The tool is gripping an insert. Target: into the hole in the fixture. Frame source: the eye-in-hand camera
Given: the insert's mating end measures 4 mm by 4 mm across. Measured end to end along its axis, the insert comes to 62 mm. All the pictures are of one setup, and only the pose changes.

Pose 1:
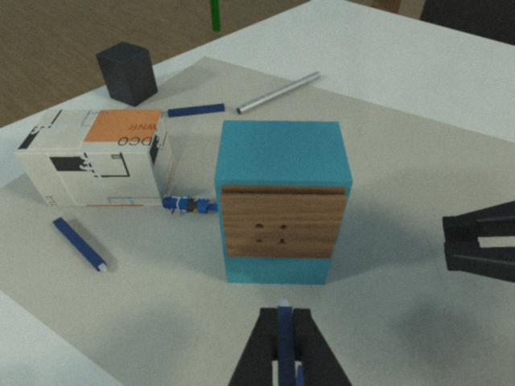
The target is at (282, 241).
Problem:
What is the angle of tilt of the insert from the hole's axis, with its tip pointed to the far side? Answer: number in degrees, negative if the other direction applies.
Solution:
0
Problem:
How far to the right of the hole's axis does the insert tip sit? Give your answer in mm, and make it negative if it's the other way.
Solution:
0.0
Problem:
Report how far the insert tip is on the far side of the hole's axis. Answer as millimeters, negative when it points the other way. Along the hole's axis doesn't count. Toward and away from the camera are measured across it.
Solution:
0.0
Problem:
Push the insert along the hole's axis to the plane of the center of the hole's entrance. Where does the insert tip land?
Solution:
(282, 241)

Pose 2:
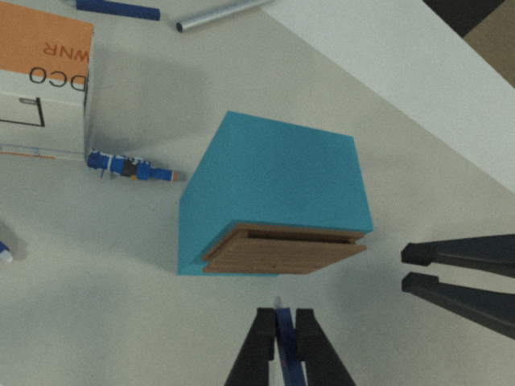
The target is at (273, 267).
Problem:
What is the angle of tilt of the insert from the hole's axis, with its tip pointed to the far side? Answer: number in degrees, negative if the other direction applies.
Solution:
+2
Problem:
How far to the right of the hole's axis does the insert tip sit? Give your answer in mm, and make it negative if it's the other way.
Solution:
+0.5
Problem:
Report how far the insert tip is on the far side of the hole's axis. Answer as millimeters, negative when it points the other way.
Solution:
-1.0
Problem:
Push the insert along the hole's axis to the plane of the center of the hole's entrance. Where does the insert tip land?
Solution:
(274, 266)

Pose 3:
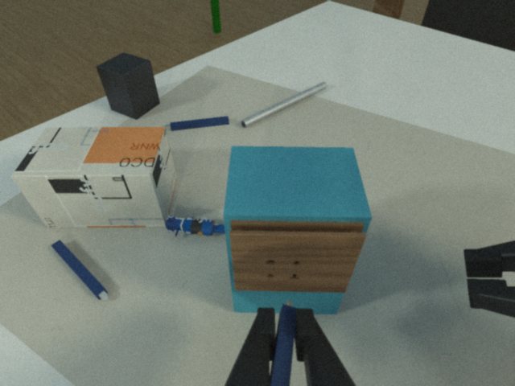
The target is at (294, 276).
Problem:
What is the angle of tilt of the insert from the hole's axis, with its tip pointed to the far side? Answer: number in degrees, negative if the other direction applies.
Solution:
+19
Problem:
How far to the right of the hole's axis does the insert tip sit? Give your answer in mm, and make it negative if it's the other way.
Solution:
-2.8
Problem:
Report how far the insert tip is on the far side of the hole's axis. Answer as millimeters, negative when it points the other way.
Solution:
-0.3
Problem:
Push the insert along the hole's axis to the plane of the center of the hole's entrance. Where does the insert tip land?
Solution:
(288, 276)

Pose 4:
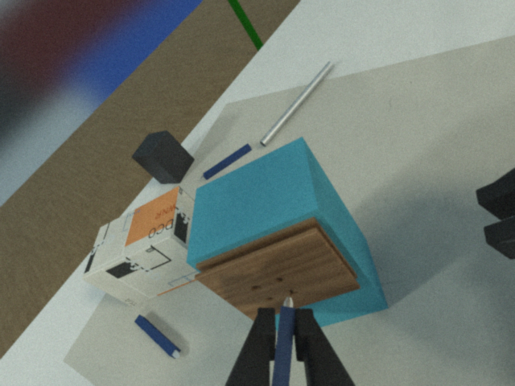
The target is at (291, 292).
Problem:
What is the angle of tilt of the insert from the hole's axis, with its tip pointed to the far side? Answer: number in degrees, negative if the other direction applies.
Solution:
-5
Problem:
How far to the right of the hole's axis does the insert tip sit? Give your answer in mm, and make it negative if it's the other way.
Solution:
-1.4
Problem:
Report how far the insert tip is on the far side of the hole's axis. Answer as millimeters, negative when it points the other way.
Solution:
+0.4
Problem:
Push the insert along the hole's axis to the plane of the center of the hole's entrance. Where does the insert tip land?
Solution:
(288, 292)

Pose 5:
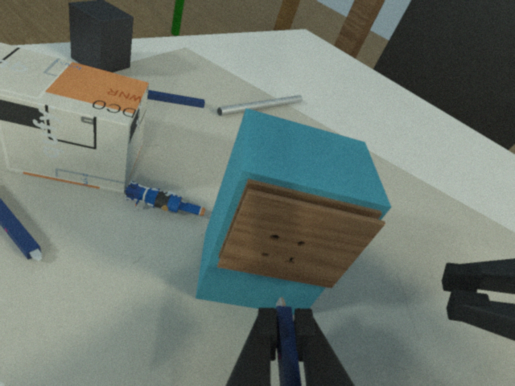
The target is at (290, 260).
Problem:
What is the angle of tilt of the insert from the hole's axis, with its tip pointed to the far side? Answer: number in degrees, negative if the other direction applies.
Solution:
-1
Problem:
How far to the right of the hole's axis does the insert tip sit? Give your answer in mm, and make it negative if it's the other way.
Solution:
-5.2
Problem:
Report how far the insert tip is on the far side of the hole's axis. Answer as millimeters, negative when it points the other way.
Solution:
+15.4
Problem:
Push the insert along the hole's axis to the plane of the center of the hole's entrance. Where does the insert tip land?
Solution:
(280, 281)

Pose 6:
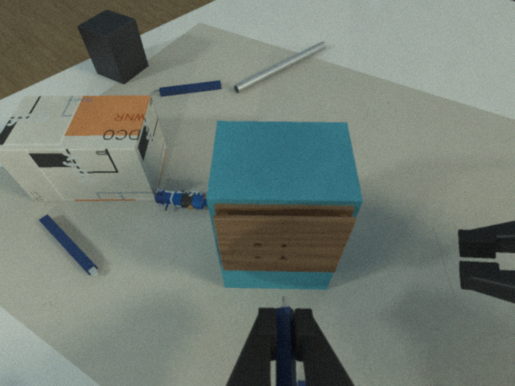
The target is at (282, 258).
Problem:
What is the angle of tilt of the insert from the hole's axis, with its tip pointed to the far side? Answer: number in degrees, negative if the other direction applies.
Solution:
0
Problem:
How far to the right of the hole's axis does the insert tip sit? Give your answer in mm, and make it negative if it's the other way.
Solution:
+0.3
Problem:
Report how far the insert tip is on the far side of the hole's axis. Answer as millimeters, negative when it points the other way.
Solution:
+2.9
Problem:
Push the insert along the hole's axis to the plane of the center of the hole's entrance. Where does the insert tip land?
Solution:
(283, 260)

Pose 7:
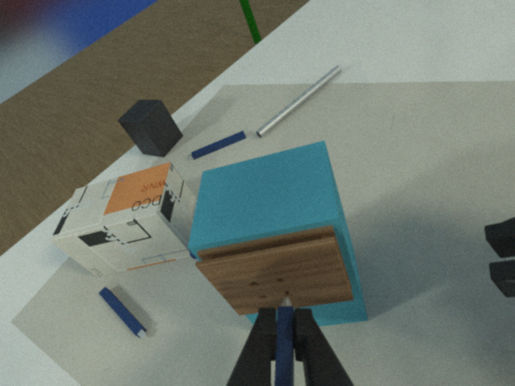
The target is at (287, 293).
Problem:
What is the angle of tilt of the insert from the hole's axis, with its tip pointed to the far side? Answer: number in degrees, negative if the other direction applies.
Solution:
+1
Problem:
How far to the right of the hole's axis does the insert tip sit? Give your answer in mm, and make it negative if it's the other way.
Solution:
-0.6
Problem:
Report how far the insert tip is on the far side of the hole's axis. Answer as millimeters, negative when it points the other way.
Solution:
+2.1
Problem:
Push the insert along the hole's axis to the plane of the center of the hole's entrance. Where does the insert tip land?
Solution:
(286, 296)

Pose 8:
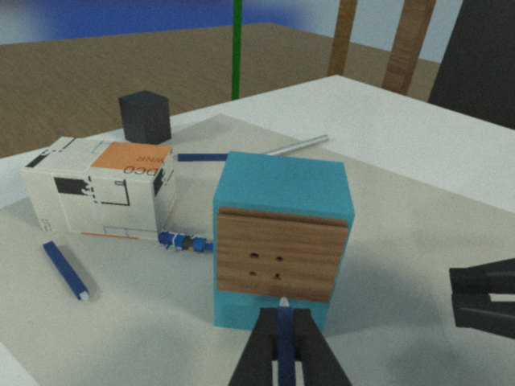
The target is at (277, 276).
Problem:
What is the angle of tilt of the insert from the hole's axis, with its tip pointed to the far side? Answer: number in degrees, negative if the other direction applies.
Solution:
-12
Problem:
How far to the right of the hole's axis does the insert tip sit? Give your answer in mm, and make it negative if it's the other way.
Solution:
+3.5
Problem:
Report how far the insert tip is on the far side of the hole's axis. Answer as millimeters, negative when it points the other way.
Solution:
0.0
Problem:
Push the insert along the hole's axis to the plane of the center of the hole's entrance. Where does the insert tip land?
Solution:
(284, 277)
